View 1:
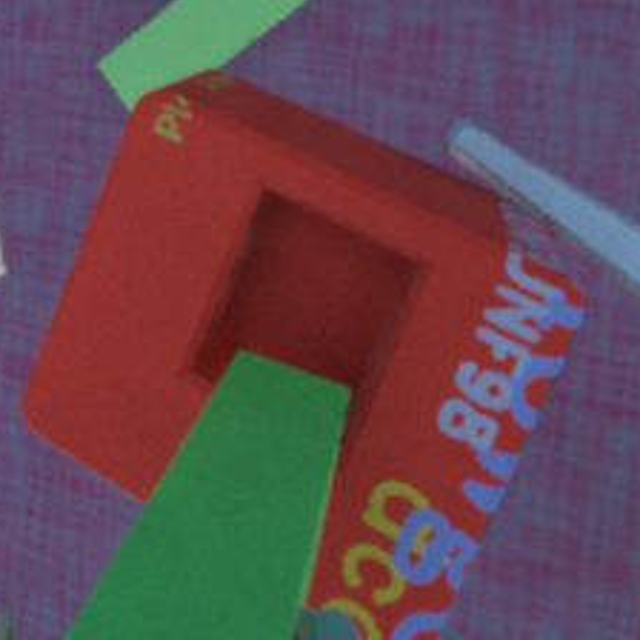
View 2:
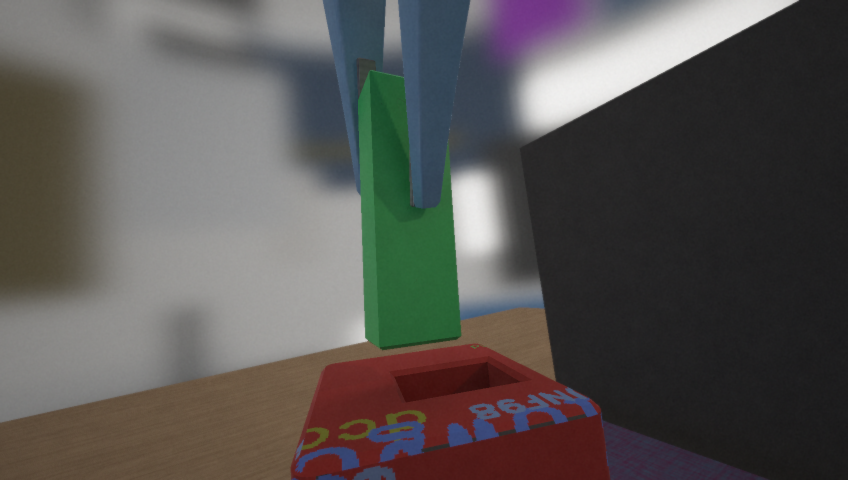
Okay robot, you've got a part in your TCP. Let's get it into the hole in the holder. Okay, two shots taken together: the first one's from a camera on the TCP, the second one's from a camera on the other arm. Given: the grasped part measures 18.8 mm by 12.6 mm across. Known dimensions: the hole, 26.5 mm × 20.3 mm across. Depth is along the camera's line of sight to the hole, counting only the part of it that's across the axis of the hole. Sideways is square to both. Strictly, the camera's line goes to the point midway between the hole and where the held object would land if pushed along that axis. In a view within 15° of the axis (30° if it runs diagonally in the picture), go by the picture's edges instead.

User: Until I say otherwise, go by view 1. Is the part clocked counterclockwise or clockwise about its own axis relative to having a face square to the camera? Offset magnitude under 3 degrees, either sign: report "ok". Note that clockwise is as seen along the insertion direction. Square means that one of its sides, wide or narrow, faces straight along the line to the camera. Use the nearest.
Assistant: Counterclockwise
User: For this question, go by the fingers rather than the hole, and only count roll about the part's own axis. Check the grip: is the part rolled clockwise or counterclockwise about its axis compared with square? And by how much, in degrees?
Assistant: Clockwise, 14.4 degrees
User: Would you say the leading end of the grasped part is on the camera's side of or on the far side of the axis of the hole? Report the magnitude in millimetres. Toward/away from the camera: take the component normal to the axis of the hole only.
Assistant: Far side, 10 mm
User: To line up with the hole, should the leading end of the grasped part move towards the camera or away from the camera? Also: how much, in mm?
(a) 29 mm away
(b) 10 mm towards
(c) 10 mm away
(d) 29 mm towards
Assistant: b
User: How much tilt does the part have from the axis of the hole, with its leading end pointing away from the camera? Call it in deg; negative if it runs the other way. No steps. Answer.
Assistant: 2.0
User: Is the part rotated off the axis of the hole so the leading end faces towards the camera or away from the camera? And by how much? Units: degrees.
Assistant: Away, 2.0 degrees
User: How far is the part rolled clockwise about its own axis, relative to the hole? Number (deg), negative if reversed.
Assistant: -10.5
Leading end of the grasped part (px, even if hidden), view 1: (278, 446)
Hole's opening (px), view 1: (298, 323)
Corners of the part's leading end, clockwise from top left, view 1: (247, 356), (342, 390), (311, 539), (217, 499)
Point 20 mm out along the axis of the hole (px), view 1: (268, 391)
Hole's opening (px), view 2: (453, 375)
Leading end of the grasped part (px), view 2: (412, 340)
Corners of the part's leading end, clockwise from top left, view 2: (369, 341), (435, 333), (456, 339), (382, 350)
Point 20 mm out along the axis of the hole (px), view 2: (445, 292)
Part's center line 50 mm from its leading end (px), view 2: (402, 133)
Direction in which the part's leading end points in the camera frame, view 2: [0.05, 0.99, -0.12]
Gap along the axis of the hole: 10 mm
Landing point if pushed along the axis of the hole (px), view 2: (415, 386)
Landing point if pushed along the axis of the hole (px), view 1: (292, 407)
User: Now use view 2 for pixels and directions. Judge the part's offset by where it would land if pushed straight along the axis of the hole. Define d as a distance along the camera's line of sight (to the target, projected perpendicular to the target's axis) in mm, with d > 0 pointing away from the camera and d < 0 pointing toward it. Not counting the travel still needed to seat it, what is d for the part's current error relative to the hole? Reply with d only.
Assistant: -5
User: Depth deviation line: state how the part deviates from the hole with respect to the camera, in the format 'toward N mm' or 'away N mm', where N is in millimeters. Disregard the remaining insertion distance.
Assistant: toward 5 mm
